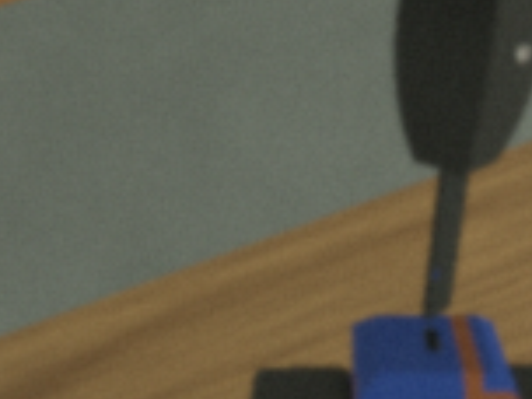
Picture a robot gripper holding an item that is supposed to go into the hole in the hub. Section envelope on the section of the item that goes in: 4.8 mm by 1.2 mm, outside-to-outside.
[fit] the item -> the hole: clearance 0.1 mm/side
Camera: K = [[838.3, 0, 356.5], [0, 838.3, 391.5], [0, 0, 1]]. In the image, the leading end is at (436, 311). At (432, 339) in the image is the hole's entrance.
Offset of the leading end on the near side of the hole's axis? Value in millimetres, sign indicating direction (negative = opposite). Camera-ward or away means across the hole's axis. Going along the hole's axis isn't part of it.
-1
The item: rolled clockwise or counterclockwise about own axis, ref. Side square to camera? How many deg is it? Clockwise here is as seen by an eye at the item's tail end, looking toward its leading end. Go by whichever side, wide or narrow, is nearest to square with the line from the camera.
Hard to tell from this view: somewhere between 50 degrees clockwise and 16 degrees clockwise. A closer look or another angle would help.
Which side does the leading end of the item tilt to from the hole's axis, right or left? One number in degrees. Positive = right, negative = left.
-4
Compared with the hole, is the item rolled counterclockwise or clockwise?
clockwise
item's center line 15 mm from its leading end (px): (455, 164)
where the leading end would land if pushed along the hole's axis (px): (434, 334)
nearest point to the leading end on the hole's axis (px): (433, 316)
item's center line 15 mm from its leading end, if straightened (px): (445, 164)
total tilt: 4 degrees
